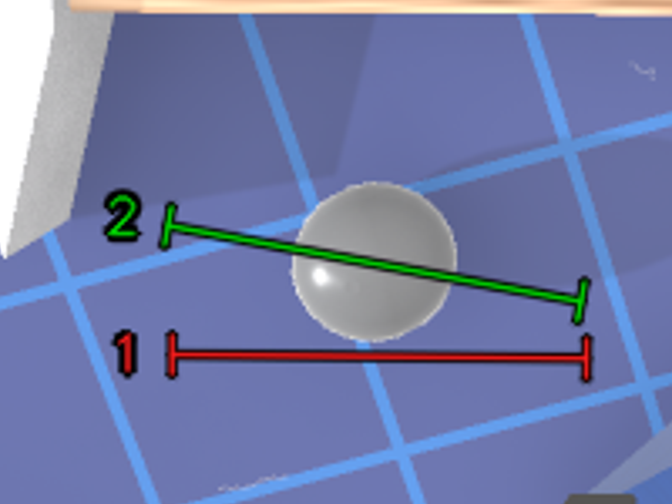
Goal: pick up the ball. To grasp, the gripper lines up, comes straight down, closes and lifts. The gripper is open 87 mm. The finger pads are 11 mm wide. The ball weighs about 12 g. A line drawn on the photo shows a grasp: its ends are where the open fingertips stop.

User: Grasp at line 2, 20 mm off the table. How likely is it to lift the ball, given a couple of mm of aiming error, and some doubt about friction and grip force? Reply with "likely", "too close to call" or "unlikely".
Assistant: likely
